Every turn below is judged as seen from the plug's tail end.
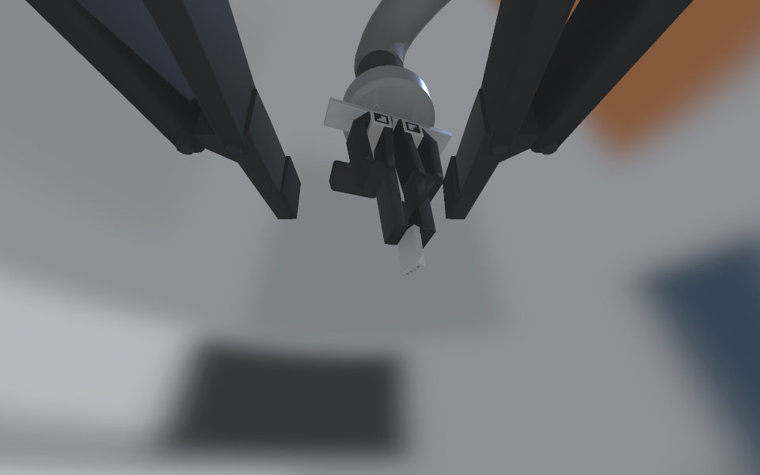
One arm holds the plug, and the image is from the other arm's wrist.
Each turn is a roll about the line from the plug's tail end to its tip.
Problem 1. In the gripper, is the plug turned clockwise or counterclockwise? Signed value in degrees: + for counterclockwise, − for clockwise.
18
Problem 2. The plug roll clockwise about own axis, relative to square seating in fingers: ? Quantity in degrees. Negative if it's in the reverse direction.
-18
